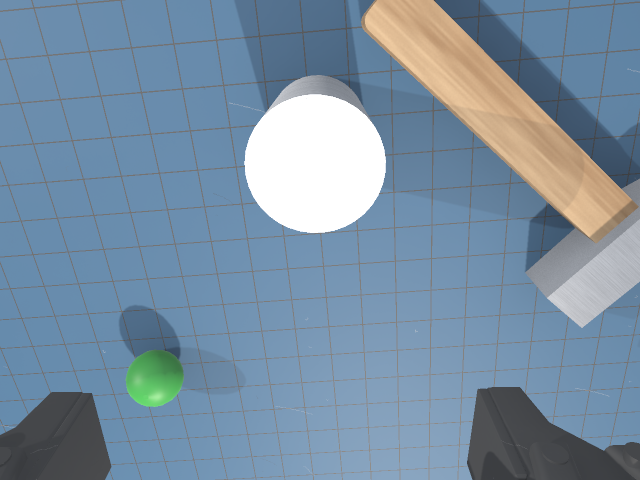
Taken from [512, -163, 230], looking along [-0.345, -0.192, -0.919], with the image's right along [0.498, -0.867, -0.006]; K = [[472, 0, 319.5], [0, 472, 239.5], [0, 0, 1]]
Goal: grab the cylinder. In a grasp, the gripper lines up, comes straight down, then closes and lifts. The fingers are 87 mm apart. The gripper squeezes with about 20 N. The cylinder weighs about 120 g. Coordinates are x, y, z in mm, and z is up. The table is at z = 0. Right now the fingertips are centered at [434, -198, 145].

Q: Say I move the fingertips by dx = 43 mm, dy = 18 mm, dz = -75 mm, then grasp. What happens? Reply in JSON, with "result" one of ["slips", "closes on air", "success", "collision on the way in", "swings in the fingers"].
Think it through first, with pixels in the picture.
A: Open fingertips: [187, 162] and [440, 158]
Their height above the table: 70 mm
Way in: clear.
The fingers overlap it by 10 mm from their tips.
Width at the pads: 45 mm
Once gripped, the pads press on it head-on.
Weight: about 120 g
Center of mass: [316, 142], 0 mm horizontally from the middle of where it's gripped
The pads can hold that.
Answer: {"result": "success"}
